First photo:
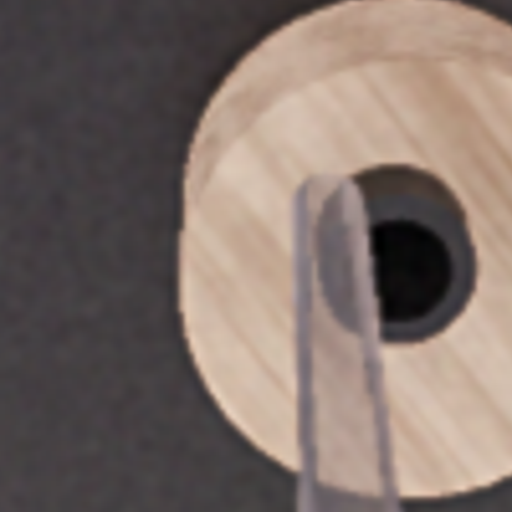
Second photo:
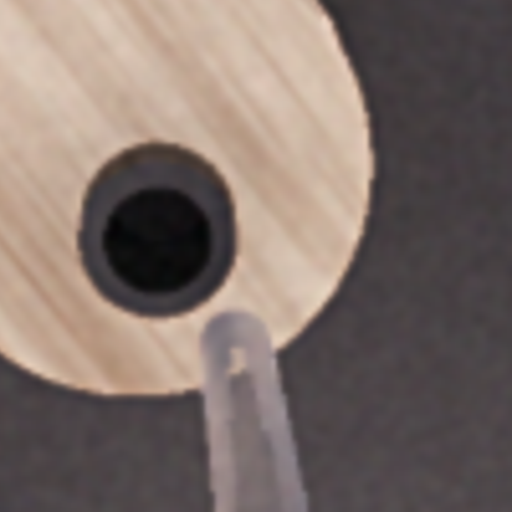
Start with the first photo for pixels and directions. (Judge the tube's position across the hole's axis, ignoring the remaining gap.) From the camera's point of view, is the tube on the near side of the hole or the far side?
The near side.

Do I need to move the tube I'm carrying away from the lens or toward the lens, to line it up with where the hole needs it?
I need to move it away from the lens.

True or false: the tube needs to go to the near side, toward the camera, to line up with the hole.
False

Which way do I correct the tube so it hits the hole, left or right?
right
